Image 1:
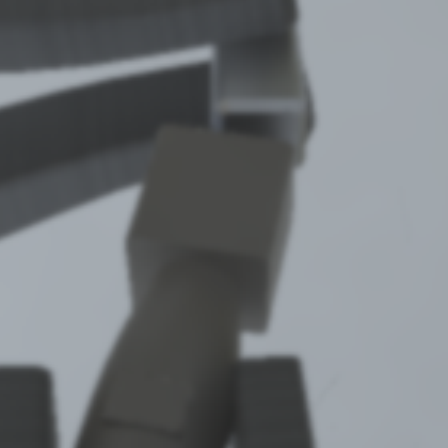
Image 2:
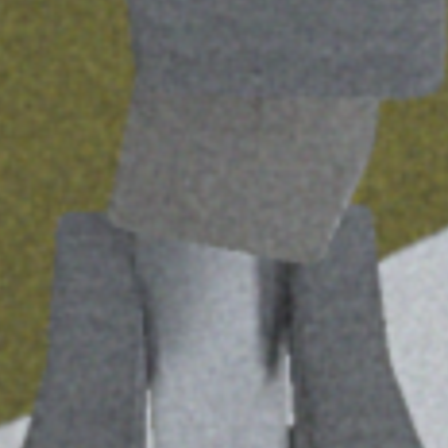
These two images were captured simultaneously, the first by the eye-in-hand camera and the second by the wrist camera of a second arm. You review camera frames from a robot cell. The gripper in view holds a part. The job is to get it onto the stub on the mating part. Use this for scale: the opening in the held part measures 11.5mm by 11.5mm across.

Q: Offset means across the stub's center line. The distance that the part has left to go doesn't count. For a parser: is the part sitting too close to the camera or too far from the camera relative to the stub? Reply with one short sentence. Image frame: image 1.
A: It is too far from the camera.

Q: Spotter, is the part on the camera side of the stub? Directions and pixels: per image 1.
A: No

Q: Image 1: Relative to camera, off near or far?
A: Far

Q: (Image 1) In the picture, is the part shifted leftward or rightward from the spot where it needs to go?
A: It's shifted leftward.

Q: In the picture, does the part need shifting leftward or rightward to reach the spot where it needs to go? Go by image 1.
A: It needs shifting rightward.

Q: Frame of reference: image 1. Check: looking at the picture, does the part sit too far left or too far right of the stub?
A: Too far left

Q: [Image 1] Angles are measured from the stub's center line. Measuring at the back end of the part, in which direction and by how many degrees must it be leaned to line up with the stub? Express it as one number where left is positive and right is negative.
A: -13.2°

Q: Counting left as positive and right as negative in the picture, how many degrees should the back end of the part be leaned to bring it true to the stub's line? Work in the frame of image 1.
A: -13.2°

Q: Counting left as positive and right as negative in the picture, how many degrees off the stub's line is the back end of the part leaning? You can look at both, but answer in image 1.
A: 13.2°

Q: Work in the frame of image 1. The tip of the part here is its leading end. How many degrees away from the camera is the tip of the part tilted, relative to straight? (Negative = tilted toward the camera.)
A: -11.5°
